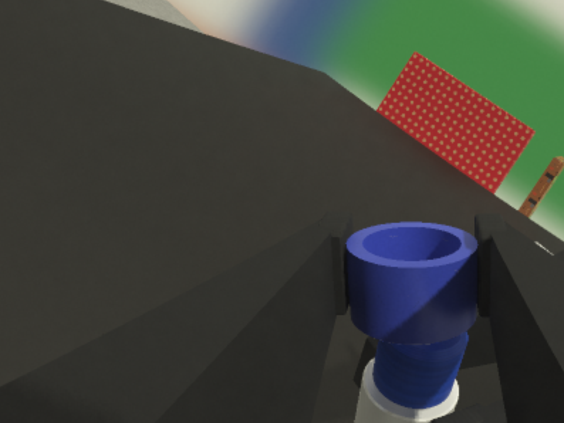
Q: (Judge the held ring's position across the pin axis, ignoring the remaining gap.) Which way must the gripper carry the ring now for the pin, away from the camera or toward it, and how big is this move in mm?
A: Away from the camera, 5 mm.

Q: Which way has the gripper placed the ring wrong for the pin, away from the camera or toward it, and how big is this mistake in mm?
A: Toward the camera, 5 mm.

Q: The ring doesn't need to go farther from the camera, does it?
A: Yes, it does.

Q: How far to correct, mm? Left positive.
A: -4 mm

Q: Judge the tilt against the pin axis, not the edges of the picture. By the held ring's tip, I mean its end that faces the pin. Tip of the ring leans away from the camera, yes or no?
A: No

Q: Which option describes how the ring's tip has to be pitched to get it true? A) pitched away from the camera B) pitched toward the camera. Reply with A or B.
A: A

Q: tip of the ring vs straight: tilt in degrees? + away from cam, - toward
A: -13°

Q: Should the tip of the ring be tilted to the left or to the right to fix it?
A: The tip should be tilted to the left.

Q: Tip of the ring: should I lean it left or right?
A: Left.
